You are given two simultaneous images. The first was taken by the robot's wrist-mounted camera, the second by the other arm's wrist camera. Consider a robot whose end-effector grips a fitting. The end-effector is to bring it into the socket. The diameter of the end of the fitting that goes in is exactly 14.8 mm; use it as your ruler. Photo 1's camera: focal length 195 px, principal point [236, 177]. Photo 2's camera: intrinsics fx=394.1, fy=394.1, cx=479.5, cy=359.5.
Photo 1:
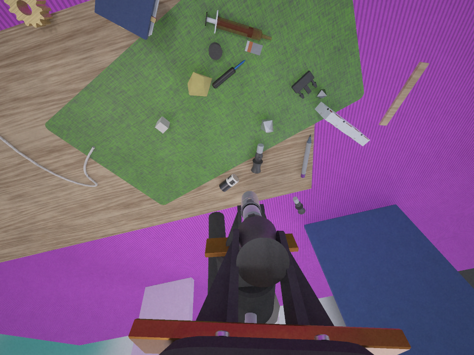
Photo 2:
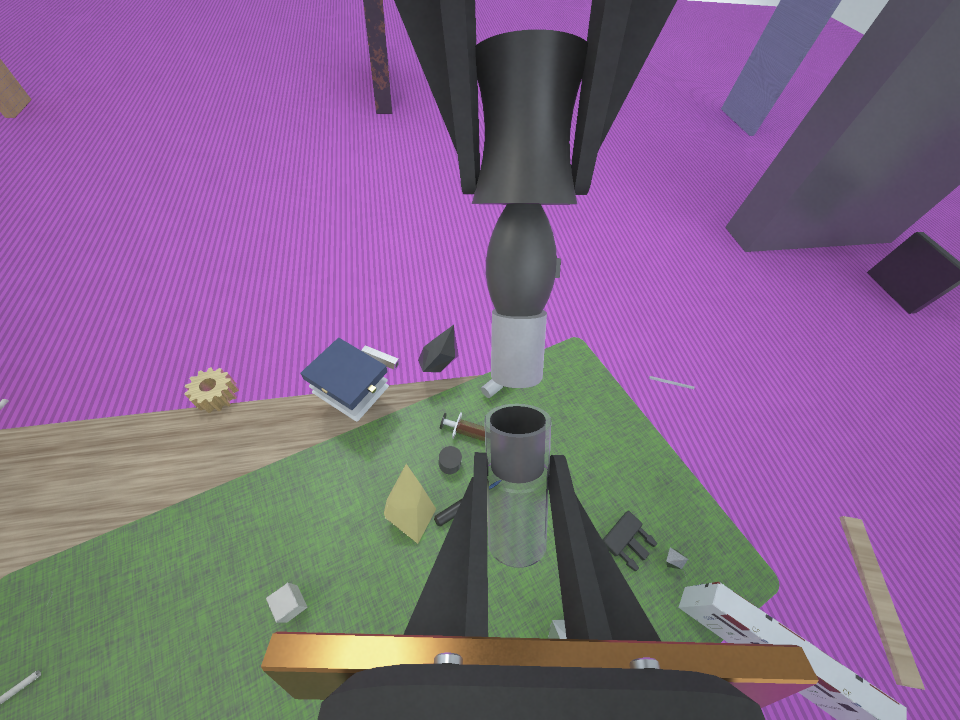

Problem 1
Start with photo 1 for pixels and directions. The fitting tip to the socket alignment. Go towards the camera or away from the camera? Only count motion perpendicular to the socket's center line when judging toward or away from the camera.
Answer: Away

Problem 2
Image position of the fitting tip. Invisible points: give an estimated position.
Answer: [251, 212]

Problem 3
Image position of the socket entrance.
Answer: [251, 211]

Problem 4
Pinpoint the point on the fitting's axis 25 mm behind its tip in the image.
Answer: [253, 223]

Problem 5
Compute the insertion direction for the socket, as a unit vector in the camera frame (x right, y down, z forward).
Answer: [0.04, -0.15, 0.99]

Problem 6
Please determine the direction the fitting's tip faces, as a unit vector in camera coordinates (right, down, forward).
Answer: [0.00, -0.14, 0.99]

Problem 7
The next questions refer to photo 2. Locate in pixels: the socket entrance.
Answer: [517, 419]

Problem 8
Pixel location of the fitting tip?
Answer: [516, 377]

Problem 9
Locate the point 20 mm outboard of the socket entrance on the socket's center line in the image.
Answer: [517, 354]

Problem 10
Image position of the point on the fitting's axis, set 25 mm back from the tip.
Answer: [520, 290]

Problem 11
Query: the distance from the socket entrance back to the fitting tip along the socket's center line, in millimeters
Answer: 12

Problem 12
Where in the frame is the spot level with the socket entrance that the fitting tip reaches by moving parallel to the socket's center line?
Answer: [516, 413]

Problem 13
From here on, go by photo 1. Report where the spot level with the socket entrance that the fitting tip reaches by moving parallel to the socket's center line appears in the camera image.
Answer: [250, 208]
